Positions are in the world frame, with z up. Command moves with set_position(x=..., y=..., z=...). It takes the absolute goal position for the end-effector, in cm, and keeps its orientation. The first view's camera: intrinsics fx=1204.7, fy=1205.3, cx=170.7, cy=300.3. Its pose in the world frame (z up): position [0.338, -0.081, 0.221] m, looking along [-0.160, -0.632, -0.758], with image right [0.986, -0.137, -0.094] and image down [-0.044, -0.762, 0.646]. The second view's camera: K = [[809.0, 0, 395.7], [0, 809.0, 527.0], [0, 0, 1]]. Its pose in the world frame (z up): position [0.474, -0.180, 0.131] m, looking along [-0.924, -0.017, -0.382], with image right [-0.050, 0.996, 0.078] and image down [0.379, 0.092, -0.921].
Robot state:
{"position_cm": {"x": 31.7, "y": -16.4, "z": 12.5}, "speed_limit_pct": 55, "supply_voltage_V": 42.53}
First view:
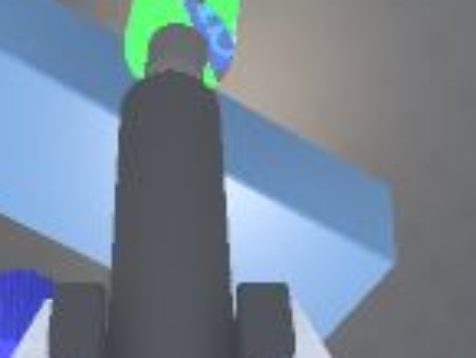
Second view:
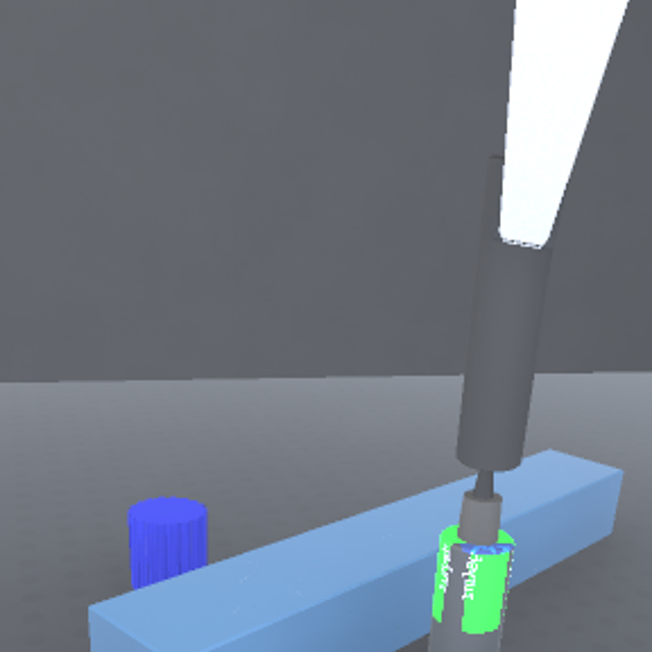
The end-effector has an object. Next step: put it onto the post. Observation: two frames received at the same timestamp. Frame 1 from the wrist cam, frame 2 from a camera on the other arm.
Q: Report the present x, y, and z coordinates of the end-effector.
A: {"x": 31.7, "y": -16.4, "z": 12.5}

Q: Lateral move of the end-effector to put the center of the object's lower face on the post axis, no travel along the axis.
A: set_position(x=31.6, y=-16.4, z=12.5)
